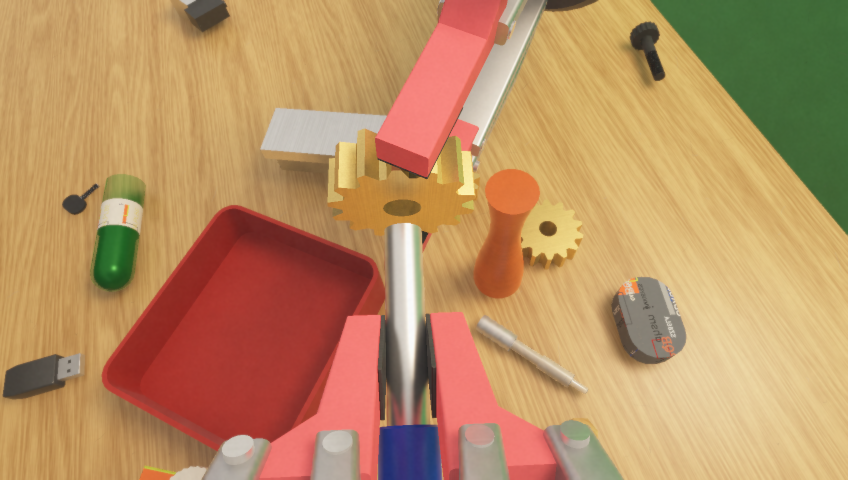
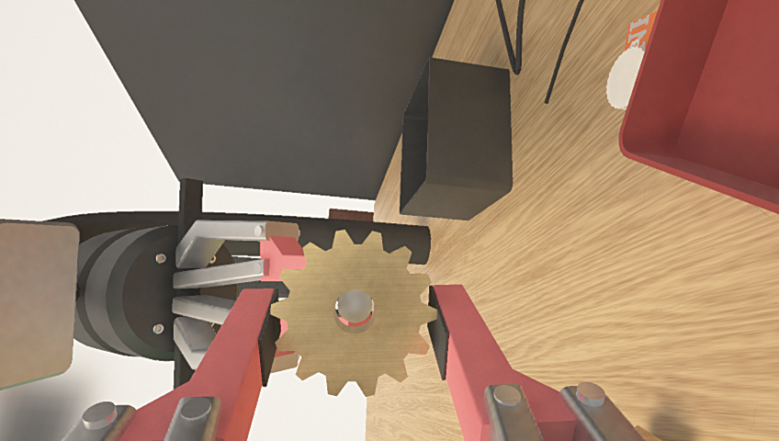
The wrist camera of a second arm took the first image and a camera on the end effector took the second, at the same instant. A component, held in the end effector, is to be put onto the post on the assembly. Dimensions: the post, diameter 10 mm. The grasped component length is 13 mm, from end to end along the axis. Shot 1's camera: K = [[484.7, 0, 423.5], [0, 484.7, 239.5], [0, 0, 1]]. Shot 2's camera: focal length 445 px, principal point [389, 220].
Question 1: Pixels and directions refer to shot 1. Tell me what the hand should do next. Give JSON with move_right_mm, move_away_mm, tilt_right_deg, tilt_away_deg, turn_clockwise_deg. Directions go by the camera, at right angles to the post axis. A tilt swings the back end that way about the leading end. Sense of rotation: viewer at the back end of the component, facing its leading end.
{"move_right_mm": 0.0, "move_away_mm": 0.0, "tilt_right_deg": 0, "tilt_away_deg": 0, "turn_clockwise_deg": 0}
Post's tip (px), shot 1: [402, 230]
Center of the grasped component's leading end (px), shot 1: [402, 208]
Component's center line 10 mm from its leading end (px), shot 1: [401, 176]
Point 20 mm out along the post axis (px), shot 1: [401, 166]
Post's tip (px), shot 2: [354, 305]
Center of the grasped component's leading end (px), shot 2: [354, 307]
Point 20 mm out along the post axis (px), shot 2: [354, 311]
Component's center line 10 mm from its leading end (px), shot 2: [354, 310]
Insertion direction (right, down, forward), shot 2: [-0.08, 0.11, 0.99]
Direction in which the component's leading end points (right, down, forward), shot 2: [-0.08, 0.11, 0.99]
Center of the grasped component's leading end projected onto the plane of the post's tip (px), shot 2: [354, 305]
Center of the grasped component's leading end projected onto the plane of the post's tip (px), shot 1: [402, 230]
